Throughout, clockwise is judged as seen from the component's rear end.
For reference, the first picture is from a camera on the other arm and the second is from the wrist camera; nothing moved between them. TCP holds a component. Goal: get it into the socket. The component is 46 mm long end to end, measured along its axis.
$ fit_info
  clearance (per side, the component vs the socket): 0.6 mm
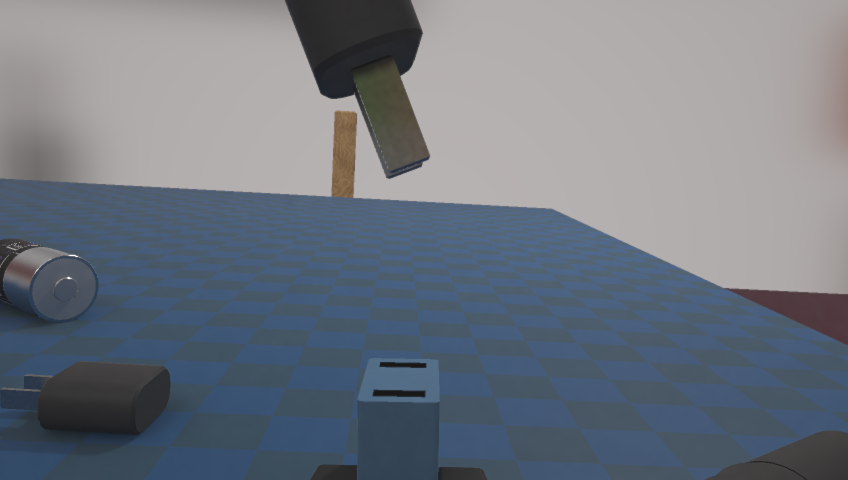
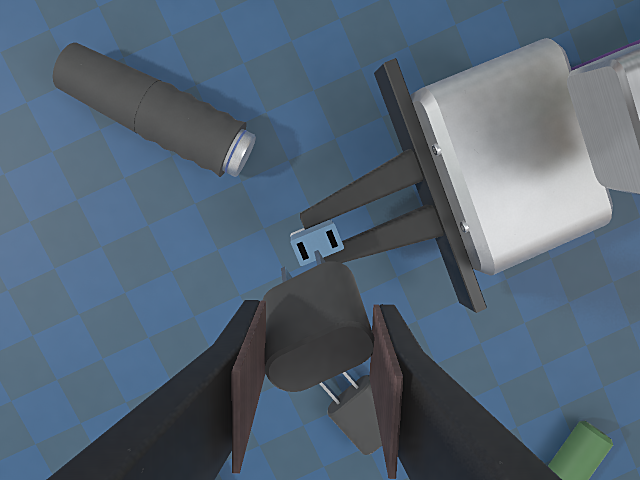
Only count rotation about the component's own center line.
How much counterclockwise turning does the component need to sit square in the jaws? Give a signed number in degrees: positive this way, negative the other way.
-28
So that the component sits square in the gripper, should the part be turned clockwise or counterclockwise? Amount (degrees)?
Clockwise, 28°
